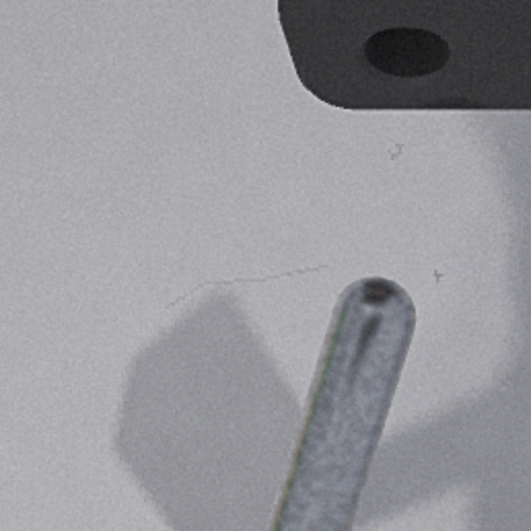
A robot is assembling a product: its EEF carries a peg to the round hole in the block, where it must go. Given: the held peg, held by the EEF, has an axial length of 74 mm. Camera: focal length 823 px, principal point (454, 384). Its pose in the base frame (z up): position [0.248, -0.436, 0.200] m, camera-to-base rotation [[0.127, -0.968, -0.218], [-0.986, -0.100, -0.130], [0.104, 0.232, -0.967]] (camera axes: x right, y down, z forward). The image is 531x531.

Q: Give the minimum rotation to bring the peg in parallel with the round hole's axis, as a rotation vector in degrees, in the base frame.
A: [5, 22, 14]

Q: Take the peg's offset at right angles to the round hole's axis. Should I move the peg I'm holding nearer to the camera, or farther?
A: I should move it nearer.

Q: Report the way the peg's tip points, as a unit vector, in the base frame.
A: [0.98, -0.19, -0.05]

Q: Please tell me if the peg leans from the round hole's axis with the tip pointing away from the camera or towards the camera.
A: Towards

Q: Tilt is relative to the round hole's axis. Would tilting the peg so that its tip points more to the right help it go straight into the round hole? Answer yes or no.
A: no

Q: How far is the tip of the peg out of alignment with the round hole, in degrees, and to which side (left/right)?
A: 16 degrees, right

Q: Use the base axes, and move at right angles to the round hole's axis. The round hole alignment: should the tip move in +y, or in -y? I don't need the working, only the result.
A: -y

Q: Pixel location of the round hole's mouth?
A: (407, 58)

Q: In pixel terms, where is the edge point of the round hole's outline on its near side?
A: (407, 32)

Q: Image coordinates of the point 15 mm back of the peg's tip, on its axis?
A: (343, 420)

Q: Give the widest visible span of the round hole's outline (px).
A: 86

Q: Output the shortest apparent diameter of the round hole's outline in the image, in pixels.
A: 51

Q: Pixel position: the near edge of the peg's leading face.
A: (384, 278)

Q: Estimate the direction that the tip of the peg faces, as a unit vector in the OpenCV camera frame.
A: [0.31, -0.94, -0.14]

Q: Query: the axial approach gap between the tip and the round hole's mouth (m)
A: 0.022

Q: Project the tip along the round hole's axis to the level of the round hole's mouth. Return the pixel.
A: (390, 77)
